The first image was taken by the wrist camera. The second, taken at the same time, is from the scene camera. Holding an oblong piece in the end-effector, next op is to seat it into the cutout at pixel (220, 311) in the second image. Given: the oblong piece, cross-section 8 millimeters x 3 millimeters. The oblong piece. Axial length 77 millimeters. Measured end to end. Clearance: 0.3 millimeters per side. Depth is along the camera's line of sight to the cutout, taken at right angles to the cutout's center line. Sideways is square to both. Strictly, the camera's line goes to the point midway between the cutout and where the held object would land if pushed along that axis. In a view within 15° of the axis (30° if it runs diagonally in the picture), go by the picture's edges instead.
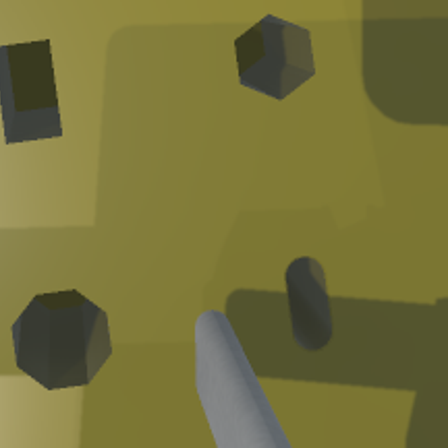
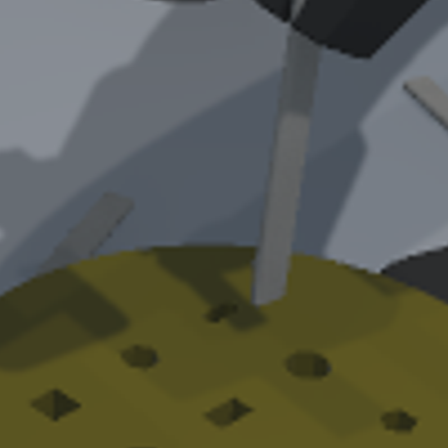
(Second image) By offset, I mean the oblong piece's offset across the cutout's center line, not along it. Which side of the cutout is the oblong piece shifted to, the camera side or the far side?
The camera side, 5.3 mm.
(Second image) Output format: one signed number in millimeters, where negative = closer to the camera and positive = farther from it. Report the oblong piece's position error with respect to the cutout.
-5.3
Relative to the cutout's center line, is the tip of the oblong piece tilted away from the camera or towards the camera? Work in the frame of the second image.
towards
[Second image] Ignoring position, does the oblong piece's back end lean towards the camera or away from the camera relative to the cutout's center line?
away
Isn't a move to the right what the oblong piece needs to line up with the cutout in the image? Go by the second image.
No
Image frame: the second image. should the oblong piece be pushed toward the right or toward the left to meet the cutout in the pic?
toward the left
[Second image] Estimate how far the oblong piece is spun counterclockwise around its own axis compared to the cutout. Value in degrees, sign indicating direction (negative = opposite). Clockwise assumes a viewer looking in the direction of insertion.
-7
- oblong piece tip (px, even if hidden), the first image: [212, 354]
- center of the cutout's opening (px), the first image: [309, 304]
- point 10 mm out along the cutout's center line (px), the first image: [329, 329]
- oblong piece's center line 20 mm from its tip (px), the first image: [246, 434]
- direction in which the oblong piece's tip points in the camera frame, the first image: [-0.04, -0.02, 1.00]
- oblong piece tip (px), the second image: [266, 299]
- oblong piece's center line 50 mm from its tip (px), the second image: [299, 73]
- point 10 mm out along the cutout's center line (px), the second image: [225, 270]
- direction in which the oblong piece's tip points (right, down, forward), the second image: [-0.12, 0.81, 0.57]
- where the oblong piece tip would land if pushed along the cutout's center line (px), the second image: [262, 332]
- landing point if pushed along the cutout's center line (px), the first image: [202, 332]
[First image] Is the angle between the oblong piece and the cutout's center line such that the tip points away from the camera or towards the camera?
towards
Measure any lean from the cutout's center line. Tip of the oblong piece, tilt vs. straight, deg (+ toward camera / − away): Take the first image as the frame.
3°
